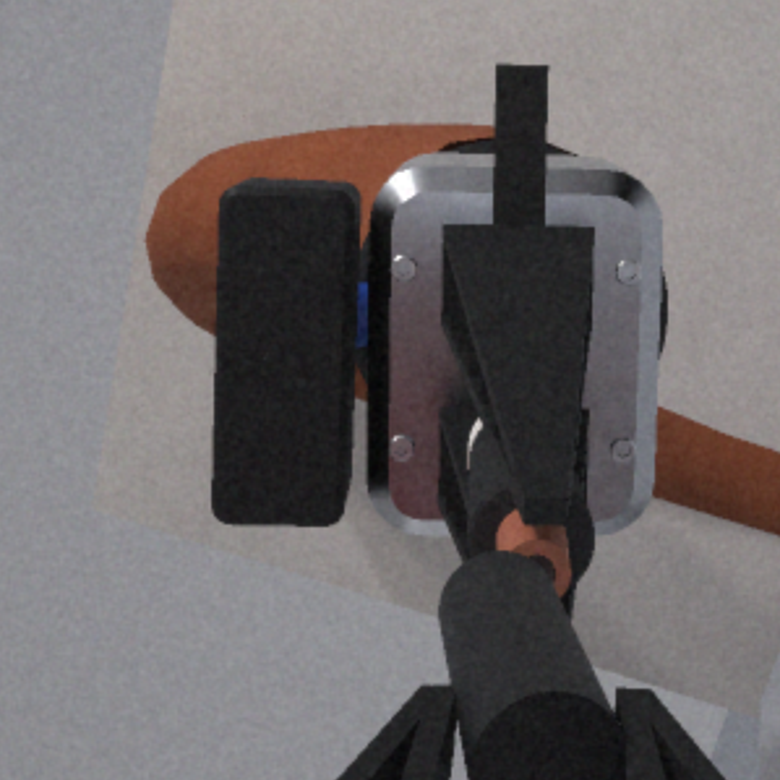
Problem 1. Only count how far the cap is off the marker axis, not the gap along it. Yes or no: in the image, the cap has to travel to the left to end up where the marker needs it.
No
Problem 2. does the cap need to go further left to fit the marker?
no
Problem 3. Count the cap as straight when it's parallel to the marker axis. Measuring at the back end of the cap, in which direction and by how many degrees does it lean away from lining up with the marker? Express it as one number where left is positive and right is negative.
-4.9°
